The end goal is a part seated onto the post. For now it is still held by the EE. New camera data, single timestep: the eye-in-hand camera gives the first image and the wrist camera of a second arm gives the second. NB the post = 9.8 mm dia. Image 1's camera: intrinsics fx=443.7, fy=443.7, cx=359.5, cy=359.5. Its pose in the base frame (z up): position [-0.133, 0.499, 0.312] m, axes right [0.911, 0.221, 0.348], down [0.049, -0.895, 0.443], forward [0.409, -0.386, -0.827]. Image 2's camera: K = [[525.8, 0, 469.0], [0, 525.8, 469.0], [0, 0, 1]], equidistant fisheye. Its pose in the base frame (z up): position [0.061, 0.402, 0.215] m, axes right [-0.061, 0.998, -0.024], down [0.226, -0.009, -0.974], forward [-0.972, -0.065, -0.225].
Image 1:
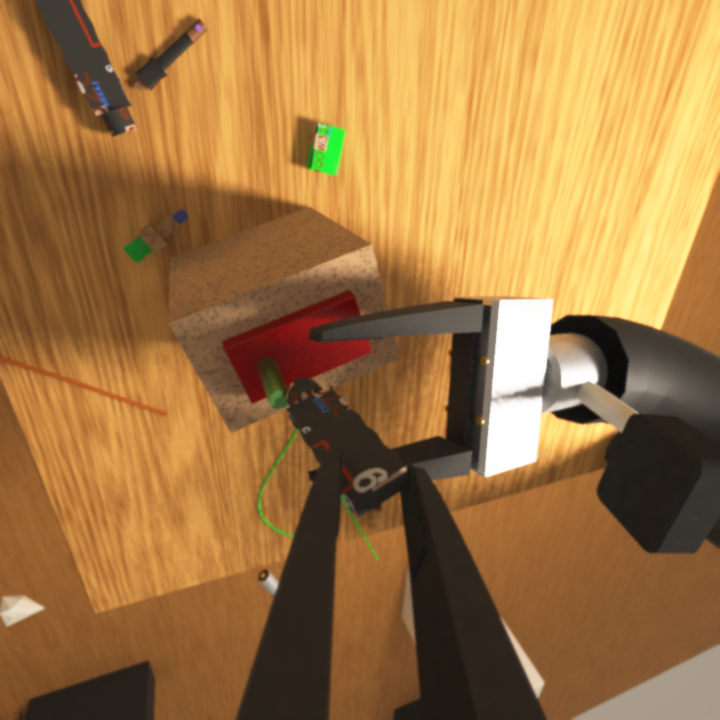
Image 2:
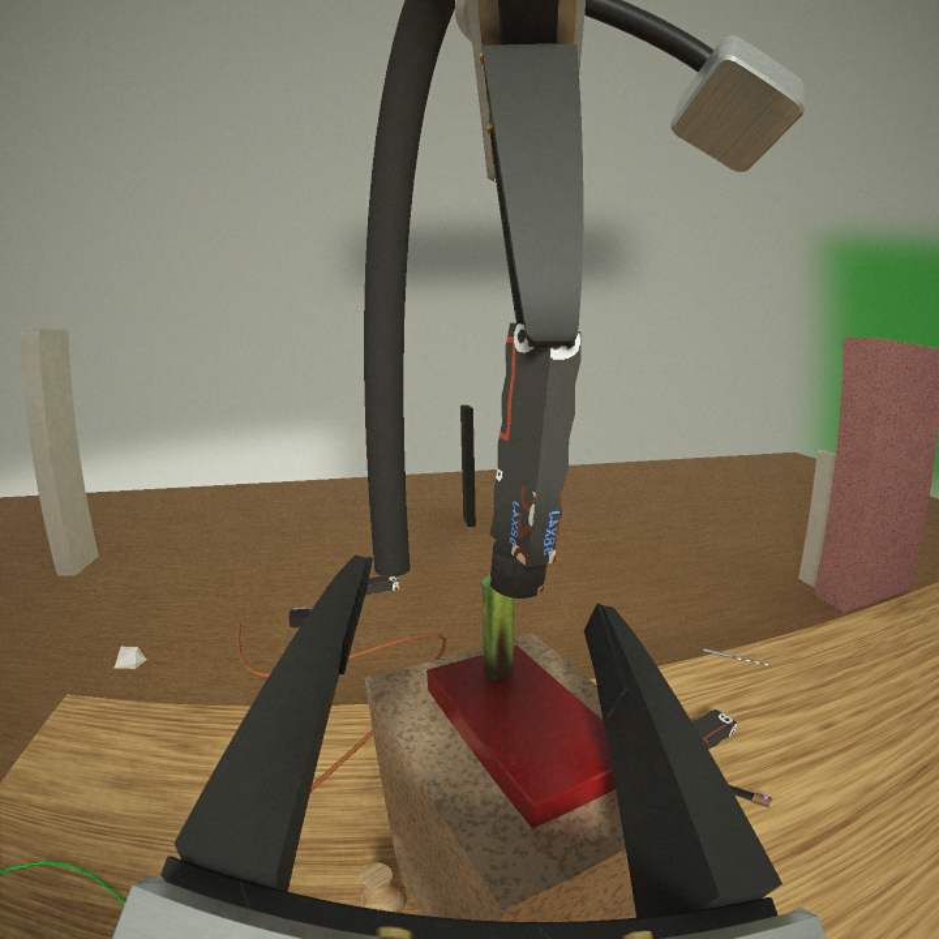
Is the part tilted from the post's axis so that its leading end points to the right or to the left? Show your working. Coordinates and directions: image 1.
Leading end at (302,393)
50 mm back along its center line: (351,454)
If it were straight, that would be at (337,466)
The difference has a component of 17.3 px to the right
At about 2.92 px/mm, that's 17.3 / 2.92 = 5.9 mm
Its rear end leans asin(5.9 / 50) = 7° that way, so its leading end points to the left
Answer: left
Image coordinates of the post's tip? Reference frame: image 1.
(281,402)
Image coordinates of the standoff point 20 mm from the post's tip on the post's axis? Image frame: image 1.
(291,428)
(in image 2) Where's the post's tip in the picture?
(498,575)
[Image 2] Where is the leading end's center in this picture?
(516,584)
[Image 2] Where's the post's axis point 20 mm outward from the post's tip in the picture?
(497,513)
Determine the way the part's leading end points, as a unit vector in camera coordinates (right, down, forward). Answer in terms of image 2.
[-0.07, 0.95, 0.31]
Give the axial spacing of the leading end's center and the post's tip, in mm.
1.1 mm
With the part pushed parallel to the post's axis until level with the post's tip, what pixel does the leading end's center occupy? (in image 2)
(516,588)
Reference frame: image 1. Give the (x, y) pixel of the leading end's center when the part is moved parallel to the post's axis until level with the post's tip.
(302,391)
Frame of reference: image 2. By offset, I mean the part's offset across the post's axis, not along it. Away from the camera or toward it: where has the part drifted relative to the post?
Toward it
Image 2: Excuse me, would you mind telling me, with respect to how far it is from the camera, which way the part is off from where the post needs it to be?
Too near the camera
